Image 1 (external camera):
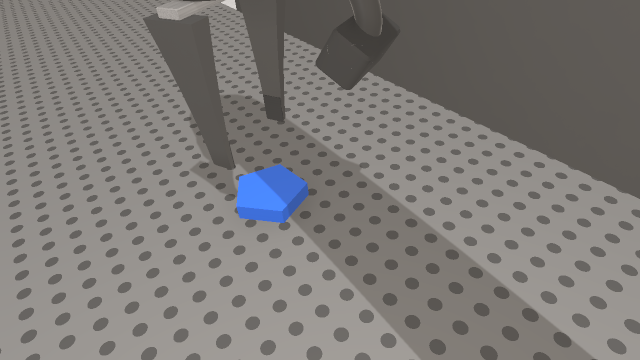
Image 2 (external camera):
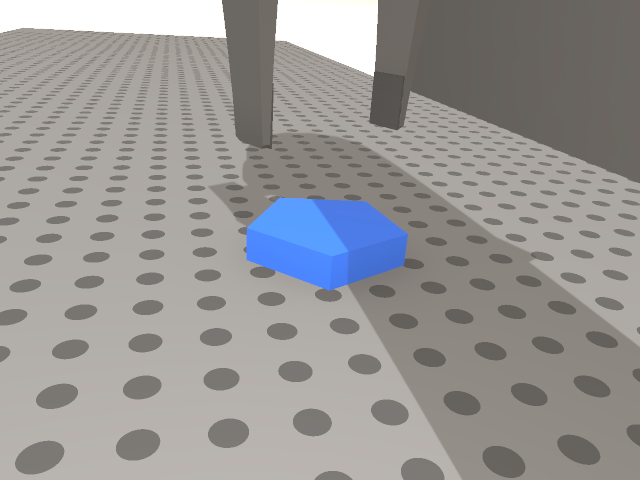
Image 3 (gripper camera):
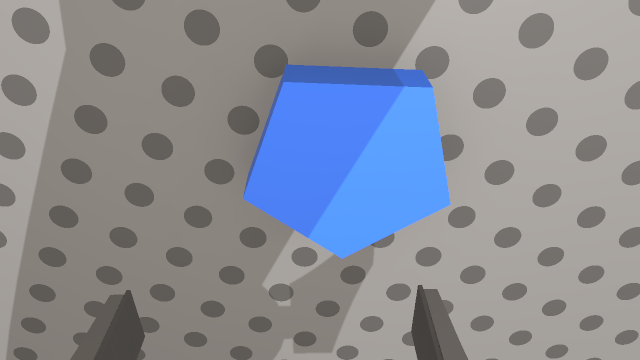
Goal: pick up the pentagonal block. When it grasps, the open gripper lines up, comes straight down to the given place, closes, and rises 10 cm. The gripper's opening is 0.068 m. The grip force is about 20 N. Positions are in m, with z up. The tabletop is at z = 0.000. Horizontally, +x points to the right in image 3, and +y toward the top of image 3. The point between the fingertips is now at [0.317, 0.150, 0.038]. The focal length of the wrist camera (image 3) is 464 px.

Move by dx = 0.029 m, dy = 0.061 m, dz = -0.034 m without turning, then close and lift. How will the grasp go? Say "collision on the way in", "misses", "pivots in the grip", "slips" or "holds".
misses

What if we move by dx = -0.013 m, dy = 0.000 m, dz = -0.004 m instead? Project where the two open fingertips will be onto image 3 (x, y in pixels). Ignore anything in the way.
[90, 303] and [360, 298]

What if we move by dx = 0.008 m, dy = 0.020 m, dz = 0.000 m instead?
[156, 251] and [461, 246]

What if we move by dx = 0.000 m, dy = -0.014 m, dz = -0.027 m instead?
[174, 276] and [393, 272]
